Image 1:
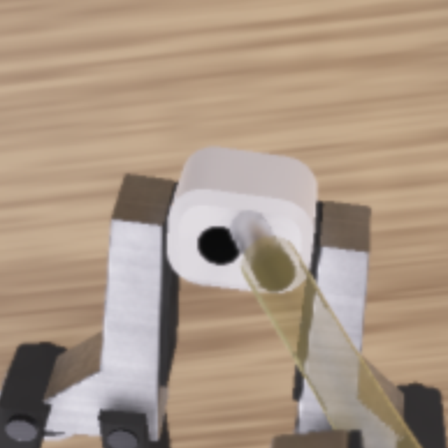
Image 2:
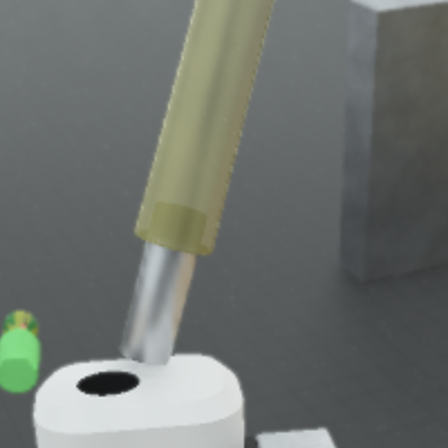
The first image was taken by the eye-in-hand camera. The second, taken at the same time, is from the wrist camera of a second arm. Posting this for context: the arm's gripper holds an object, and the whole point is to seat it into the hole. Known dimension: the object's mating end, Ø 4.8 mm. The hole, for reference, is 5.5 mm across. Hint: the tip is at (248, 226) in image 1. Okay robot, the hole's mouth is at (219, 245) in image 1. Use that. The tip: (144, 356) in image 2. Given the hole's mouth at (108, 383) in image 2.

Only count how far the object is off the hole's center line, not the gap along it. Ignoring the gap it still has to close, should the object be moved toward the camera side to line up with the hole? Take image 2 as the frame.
Yes
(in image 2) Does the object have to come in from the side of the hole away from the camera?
Yes
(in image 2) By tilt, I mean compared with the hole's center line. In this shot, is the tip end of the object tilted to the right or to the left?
It's tilted to the left.
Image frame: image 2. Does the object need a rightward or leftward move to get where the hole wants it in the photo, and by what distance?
Leftward, 3.5 mm
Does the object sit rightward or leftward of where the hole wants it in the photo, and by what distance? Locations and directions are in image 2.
Rightward, 3.5 mm
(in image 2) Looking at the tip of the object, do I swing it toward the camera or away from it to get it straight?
Away
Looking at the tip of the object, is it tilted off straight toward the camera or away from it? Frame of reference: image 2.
Toward
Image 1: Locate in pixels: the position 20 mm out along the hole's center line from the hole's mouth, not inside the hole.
(202, 323)
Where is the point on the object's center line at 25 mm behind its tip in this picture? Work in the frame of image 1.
(301, 315)
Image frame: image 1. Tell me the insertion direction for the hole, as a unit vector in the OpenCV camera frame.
[-0.07, -0.55, 0.83]
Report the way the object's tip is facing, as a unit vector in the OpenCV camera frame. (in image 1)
[-0.38, -0.51, 0.77]
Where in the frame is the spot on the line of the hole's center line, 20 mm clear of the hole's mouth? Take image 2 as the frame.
(87, 162)
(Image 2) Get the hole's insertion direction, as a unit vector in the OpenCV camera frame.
[0.06, 0.90, 0.43]
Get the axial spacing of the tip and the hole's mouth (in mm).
0.9
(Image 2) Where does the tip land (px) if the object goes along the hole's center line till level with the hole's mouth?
(144, 364)
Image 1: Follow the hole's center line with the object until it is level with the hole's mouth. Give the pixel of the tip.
(248, 223)
